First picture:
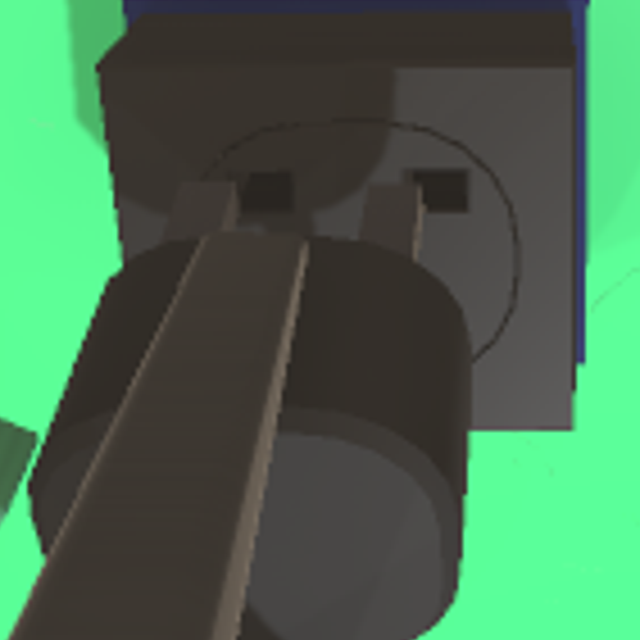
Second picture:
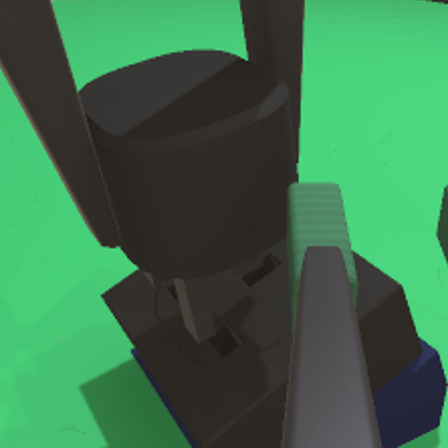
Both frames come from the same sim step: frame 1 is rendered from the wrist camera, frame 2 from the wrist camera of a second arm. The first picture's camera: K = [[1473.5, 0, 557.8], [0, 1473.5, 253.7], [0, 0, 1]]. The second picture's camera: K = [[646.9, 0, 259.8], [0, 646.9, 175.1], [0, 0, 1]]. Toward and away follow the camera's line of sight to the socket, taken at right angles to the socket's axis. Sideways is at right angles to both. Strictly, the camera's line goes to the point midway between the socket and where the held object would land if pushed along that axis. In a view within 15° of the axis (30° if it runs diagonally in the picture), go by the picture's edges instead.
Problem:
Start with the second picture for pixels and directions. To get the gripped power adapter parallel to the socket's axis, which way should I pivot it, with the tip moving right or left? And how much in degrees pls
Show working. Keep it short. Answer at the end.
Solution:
Tip at (216, 284)
30 mm back along its center line: (191, 169)
If it were straight, that would be at (159, 184)
The difference has a component of 35.2 px right
At about 5.09 px/mm, that's 35.2 / 5.09 = 6.9 mm
Its tail end leans asin(6.9 / 30) = 13° that way, so its tip points left
Answer: 13 degrees right
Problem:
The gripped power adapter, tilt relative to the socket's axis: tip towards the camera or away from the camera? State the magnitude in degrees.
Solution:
1 degree towards
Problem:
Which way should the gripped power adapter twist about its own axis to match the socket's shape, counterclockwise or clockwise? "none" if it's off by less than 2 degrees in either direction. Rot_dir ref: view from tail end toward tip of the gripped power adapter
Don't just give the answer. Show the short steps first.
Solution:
Across its tip, its midline runs from (169, 307) to (259, 263)
Matched to the socket, that would run from (169, 307) to (259, 263)
So it's rolled about 0°
Answer: none
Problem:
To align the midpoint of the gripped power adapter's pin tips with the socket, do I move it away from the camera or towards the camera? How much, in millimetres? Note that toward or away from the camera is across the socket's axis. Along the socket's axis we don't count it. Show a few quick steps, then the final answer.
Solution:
The second picture: tip at (216, 284), socket at (234, 288)
The first picture: tip at (311, 257), socket at (352, 260)
Let g be the gap along the axis, d the offset away from the second picture's camera, and s the offset to the right in the second picture
s ≈ -3.2 mm
In the second picture it looks 2.7 mm out along the axis: 0.74 g + 0.68 d + 0.01 s = 2.7
In the first picture it looks -4.9 mm across the axis (right is positive): 0.99 d + 0.1 s = -4.9
Solving: g = 7.9 mm, d = -4.6 mm
Answer: 4.6 mm away
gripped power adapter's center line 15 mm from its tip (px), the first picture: (294, 337)
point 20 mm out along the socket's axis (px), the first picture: (334, 330)
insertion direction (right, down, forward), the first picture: [-0.02, -0.41, 0.91]
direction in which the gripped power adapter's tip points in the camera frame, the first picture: [0.00, -0.61, 0.79]
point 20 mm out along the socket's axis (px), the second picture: (201, 228)
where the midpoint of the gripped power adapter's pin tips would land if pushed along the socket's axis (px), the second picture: (228, 307)
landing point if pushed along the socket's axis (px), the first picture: (319, 232)
